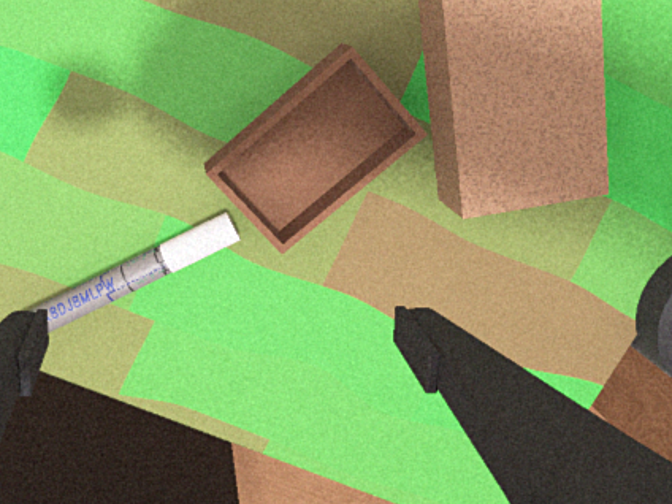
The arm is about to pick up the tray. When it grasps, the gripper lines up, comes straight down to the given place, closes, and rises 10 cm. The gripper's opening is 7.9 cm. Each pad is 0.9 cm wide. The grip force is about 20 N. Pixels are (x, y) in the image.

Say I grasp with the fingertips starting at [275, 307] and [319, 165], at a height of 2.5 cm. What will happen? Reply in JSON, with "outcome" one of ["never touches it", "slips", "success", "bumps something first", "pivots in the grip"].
{"outcome": "never touches it"}
